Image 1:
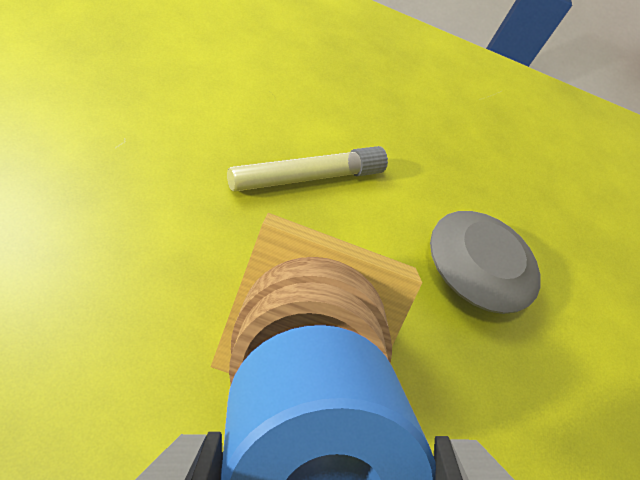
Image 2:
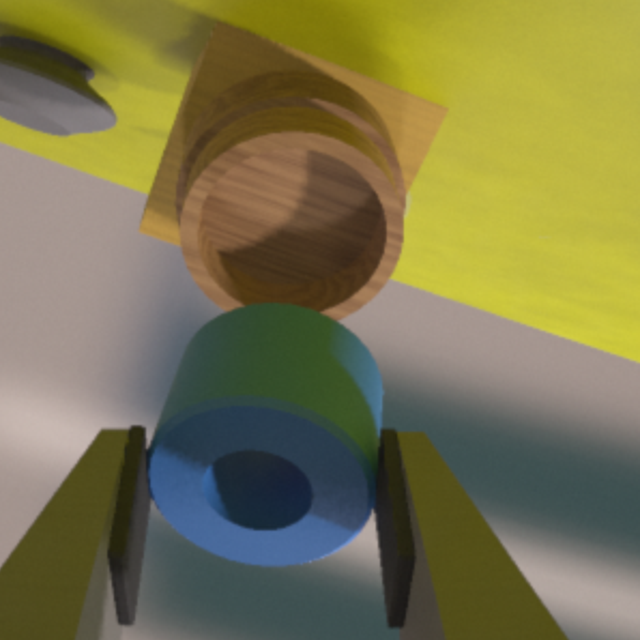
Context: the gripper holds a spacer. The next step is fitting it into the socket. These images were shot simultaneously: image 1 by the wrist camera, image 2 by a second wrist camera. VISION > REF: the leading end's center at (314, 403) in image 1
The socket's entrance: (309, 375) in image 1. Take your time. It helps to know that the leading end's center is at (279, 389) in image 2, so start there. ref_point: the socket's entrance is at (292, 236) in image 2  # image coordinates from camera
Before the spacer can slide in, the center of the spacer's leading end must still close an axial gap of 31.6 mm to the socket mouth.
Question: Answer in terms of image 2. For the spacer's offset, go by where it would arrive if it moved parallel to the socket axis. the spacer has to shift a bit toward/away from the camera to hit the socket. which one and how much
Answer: toward, 13 mm

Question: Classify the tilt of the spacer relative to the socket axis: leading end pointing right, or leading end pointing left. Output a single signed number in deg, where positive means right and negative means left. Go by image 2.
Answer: 8

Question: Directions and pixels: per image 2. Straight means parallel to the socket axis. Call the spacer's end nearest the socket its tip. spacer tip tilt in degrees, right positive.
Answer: 8

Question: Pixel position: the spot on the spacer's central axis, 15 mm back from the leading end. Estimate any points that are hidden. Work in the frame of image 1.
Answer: (323, 453)

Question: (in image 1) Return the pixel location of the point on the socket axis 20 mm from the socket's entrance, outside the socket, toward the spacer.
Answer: (305, 421)

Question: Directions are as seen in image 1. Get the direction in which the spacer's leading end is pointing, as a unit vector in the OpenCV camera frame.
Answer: [-0.11, -0.29, 0.95]

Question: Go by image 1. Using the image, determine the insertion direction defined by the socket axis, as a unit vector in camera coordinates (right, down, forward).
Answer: [0.02, -0.29, 0.96]

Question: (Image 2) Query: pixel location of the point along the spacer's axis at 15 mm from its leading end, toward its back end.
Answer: (267, 446)

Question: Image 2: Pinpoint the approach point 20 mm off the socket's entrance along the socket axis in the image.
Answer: (294, 291)

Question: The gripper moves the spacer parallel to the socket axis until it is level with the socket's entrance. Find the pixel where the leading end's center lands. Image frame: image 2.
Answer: (278, 292)

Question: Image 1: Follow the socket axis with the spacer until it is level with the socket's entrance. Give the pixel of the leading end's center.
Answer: (318, 332)

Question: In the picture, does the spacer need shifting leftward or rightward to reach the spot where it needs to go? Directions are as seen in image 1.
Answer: It needs shifting leftward.
